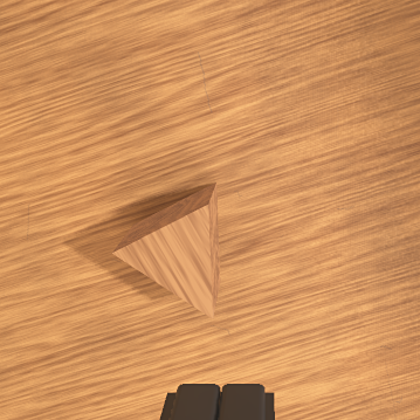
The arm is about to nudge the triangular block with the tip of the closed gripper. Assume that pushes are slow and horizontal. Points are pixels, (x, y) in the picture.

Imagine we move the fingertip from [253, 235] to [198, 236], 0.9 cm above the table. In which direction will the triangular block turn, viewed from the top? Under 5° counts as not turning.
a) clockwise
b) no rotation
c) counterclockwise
b

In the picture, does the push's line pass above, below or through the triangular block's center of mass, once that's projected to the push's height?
Through it

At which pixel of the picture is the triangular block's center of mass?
[184, 244]
